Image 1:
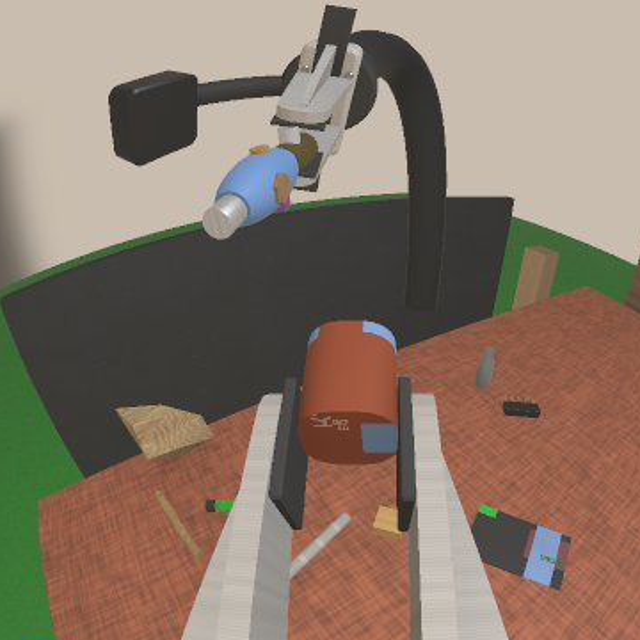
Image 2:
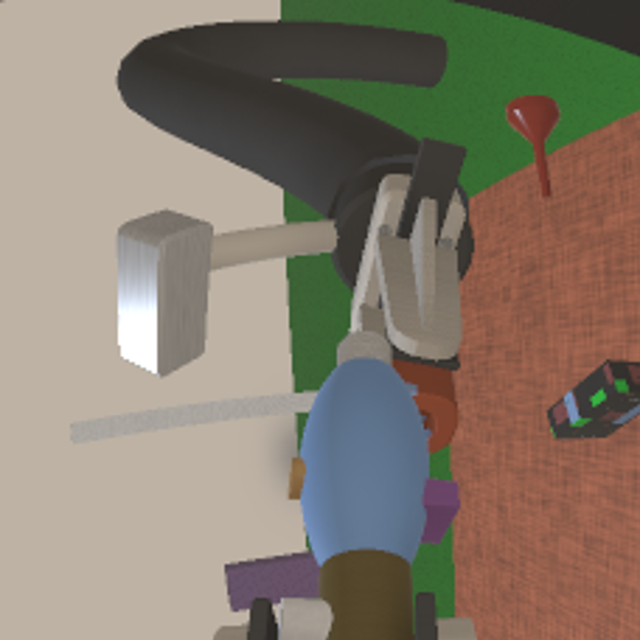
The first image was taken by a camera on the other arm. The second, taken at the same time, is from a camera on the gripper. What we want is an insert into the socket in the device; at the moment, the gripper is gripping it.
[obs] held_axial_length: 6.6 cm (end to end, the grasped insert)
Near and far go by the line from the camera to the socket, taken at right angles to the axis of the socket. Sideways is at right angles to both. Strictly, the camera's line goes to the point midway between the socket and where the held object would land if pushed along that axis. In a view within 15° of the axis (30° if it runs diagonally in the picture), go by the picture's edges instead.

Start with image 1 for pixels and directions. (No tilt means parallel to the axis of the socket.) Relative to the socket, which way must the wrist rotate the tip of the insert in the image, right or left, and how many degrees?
Right, 11 degrees
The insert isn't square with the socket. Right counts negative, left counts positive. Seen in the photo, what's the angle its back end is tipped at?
-11°
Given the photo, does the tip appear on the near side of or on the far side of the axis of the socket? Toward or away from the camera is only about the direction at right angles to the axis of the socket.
near side
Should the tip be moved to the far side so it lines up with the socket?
yes
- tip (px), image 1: (217,224)
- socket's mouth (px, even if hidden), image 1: (354,354)
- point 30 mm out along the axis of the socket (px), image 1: (359,274)
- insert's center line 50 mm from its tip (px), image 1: (286,160)
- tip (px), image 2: (364,349)
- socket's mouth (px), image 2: (416,426)
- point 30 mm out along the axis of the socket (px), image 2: (422,507)
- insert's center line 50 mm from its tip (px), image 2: (365,599)
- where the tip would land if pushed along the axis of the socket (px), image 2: (366,284)
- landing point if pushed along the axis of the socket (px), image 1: (178,297)
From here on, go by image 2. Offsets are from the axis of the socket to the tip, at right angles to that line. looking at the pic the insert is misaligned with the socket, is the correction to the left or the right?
to the right
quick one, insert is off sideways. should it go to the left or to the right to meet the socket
to the right
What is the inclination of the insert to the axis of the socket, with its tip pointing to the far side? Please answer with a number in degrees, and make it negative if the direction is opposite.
-11
